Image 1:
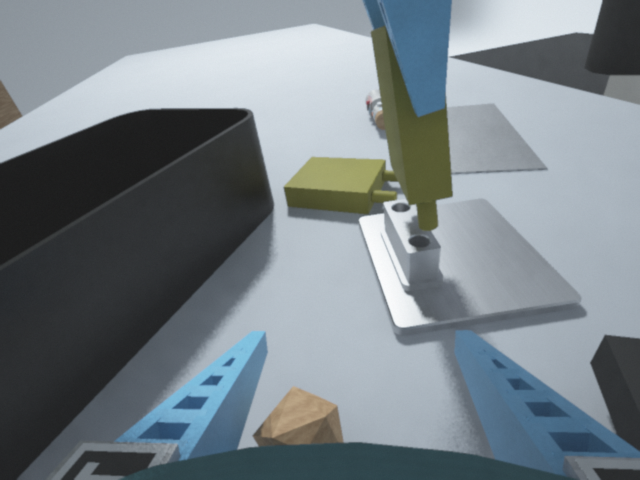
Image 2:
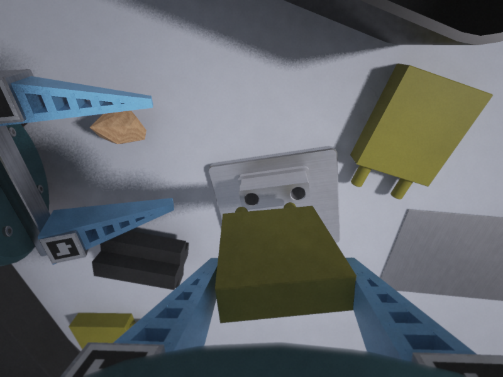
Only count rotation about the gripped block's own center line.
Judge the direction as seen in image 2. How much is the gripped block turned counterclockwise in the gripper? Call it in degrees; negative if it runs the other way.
0.4
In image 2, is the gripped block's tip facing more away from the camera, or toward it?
Away
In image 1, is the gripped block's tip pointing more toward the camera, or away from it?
Away
